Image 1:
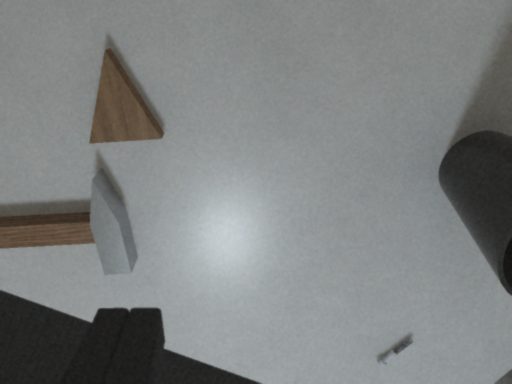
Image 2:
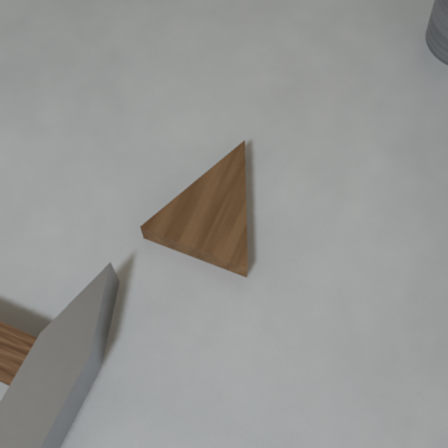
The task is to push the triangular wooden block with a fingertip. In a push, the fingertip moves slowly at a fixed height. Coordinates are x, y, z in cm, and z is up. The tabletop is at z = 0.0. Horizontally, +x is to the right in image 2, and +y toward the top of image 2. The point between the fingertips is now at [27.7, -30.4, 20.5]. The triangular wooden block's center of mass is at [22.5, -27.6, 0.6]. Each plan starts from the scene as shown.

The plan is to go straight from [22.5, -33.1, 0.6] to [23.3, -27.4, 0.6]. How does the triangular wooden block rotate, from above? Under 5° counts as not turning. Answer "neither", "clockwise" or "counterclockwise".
counterclockwise

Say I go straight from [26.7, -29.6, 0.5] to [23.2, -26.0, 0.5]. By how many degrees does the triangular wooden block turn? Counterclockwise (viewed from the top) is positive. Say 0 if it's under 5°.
29

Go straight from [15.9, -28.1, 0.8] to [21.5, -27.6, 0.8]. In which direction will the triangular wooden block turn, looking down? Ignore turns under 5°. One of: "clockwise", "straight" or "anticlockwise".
anticlockwise

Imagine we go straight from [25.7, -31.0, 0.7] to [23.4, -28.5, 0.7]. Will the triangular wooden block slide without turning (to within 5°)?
No.

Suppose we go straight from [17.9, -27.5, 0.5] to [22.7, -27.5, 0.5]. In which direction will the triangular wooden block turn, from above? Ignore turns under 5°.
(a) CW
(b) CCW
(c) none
b

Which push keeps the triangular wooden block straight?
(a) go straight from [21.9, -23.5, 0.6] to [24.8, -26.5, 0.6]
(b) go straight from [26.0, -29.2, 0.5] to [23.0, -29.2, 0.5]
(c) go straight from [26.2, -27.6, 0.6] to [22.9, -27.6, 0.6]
(c)
